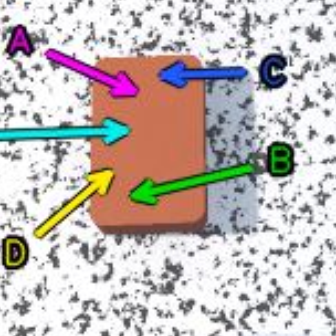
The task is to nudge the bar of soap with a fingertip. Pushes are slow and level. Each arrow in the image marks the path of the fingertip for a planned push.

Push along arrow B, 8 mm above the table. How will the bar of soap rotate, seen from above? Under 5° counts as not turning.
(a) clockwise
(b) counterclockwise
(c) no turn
a
